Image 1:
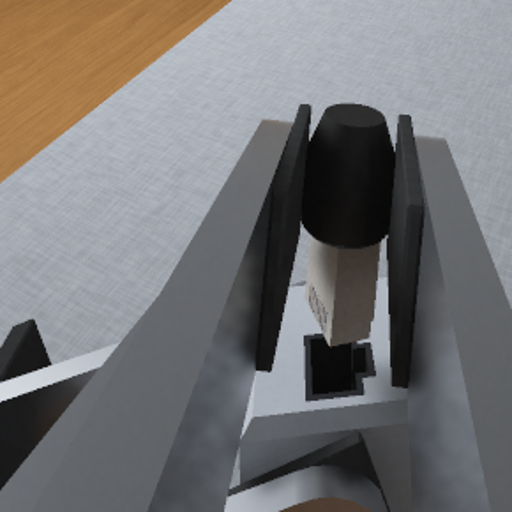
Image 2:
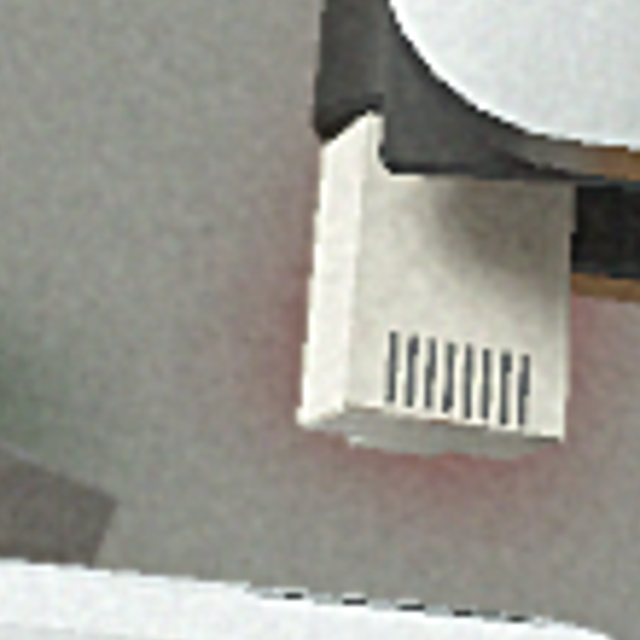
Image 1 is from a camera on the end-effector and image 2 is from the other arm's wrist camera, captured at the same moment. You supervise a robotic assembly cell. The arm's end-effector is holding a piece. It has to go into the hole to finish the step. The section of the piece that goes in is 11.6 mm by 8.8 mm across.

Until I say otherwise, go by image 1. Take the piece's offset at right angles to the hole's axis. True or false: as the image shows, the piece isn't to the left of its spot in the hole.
True
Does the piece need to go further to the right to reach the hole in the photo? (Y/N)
N
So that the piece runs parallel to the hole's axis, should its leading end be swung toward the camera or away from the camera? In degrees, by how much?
0°
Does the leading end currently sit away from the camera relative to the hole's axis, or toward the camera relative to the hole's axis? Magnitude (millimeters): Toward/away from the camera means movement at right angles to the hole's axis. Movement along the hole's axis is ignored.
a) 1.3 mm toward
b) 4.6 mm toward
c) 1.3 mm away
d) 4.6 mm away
a
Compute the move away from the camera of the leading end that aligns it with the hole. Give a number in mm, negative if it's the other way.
1.3
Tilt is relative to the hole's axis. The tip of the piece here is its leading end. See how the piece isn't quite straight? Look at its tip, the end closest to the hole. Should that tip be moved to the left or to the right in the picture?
Right
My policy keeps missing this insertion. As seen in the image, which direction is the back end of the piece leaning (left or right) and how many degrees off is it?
Right, 8 degrees
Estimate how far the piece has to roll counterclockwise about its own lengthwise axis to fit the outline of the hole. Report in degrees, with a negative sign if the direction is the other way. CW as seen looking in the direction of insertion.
-18
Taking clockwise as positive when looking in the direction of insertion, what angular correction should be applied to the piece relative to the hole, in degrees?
18°
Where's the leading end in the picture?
(335, 318)
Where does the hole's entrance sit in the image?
(332, 363)
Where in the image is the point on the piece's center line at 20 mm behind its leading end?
(347, 193)
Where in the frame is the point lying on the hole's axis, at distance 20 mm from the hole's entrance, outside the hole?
(327, 240)
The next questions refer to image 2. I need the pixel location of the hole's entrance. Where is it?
(390, 606)
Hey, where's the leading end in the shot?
(430, 436)
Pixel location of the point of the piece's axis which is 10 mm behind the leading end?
(442, 239)
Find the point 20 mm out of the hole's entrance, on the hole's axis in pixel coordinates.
(422, 192)
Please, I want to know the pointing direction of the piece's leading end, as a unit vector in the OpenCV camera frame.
[-0.09, 0.89, -0.45]
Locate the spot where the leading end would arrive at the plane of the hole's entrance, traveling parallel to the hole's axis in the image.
(417, 609)
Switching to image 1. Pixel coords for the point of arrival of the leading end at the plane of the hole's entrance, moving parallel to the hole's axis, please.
(337, 369)
